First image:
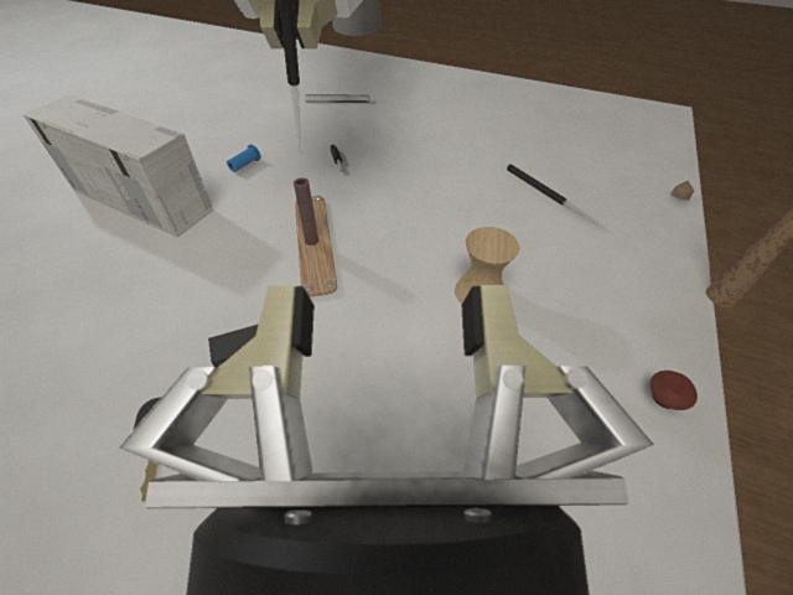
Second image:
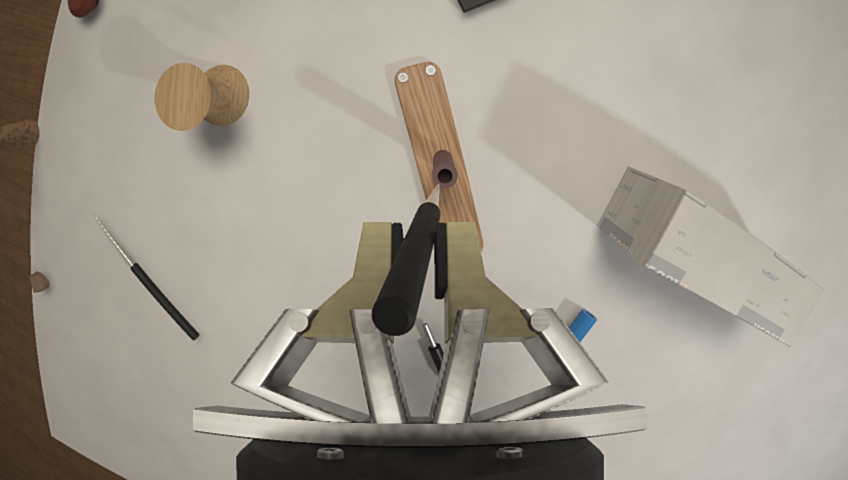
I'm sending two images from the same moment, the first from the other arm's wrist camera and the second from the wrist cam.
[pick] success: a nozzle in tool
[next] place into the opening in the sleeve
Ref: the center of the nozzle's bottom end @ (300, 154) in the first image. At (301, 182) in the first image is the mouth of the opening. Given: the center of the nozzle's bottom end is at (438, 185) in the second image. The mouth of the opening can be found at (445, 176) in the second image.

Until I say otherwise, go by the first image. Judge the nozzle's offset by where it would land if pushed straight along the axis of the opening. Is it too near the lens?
Yes

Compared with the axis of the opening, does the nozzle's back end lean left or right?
right

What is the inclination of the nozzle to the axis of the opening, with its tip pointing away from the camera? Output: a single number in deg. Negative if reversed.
+1.4

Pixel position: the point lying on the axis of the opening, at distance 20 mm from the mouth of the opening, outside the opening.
(296, 156)

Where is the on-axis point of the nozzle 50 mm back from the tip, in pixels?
(293, 76)

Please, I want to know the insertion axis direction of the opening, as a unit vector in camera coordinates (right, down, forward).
[-0.01, 0.65, 0.76]

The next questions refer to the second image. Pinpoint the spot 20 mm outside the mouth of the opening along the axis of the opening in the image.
(446, 184)

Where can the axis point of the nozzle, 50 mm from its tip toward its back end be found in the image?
(427, 216)

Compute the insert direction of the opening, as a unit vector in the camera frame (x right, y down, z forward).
[0.02, -0.28, 0.96]

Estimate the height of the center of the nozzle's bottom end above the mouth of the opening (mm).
22.1 mm

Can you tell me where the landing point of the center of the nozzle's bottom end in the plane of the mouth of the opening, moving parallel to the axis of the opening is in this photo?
(437, 176)

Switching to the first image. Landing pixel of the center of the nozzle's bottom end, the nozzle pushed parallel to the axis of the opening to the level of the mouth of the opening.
(305, 182)
